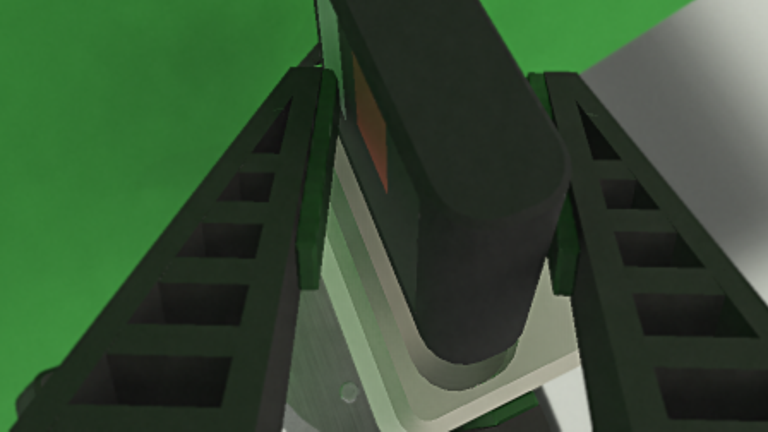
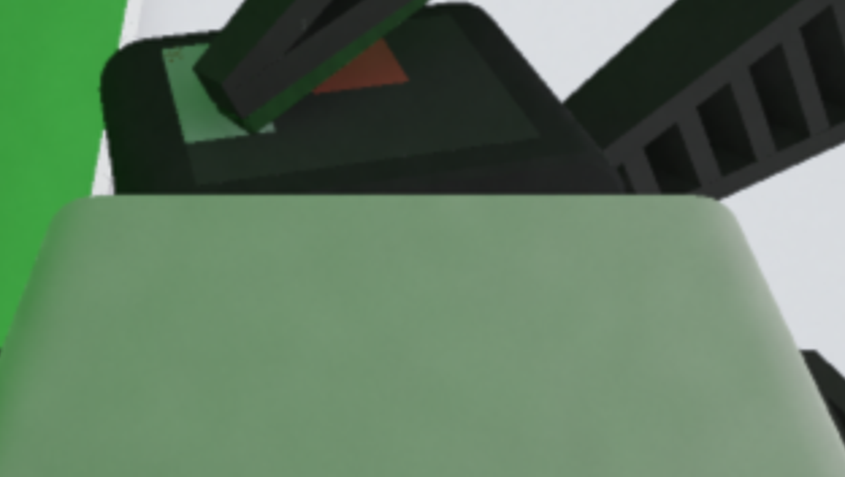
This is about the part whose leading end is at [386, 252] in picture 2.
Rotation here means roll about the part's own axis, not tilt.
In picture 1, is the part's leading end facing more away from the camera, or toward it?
away
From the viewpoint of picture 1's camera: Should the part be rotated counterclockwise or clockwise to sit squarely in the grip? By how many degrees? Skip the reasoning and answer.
clockwise, 23.2 degrees
